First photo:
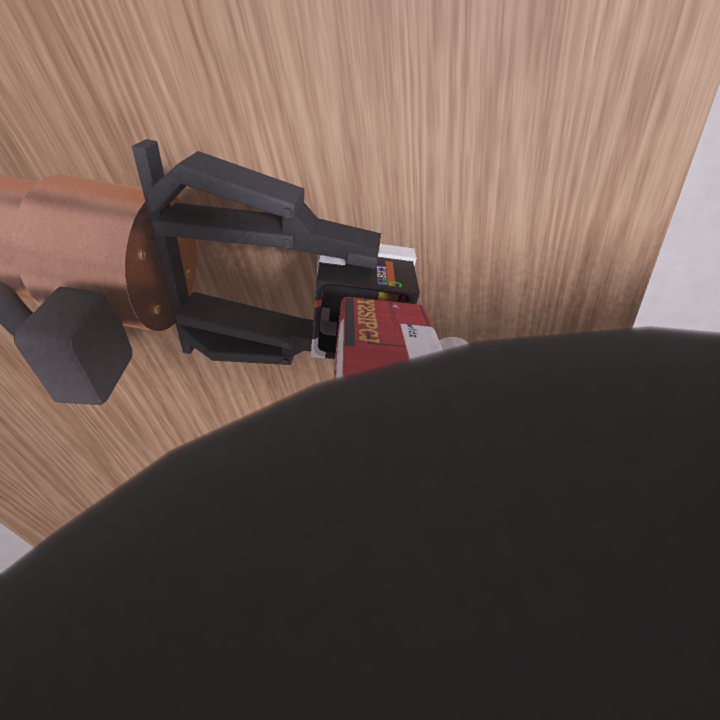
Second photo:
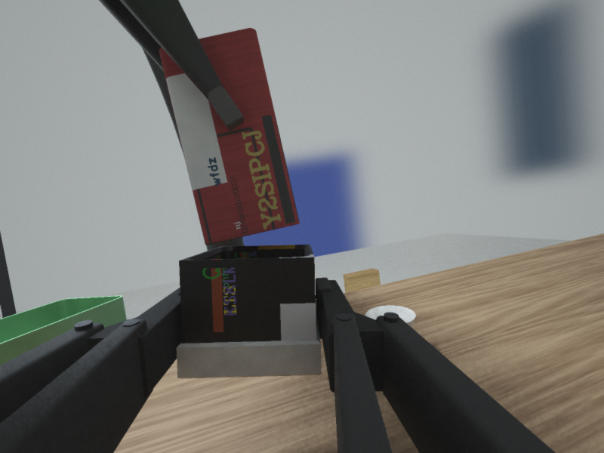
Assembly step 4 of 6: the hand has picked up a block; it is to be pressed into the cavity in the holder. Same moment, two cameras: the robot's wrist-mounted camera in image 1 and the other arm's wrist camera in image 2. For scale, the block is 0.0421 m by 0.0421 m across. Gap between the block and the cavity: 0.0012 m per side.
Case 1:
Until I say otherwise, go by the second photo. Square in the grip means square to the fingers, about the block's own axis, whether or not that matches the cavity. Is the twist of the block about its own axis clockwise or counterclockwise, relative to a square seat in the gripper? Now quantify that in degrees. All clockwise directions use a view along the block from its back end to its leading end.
clockwise, 7.3 deg

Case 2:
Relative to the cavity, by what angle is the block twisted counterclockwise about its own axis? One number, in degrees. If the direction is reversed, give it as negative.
0.8

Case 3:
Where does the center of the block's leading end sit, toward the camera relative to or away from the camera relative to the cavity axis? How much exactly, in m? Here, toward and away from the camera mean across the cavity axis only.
away, 0.0087 m

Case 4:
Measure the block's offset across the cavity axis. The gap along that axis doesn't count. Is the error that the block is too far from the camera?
Yes
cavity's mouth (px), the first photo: (361, 327)
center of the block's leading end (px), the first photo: (378, 338)
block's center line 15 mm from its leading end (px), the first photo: (380, 353)
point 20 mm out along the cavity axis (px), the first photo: (361, 352)
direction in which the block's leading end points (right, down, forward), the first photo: [-0.03, -0.53, 0.85]
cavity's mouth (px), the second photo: (257, 250)
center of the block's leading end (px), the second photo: (258, 232)
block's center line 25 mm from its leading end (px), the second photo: (247, 183)
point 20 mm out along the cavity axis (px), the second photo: (256, 208)
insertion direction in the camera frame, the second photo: [0.03, 1.00, 0.03]
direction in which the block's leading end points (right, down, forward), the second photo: [0.22, 0.97, 0.03]
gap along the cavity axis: 0.0083 m
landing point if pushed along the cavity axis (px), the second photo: (259, 248)
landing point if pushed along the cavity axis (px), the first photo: (377, 328)

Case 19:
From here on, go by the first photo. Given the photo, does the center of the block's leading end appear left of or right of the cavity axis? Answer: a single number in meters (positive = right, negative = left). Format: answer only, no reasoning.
0.0087

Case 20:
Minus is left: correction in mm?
-8.7 mm
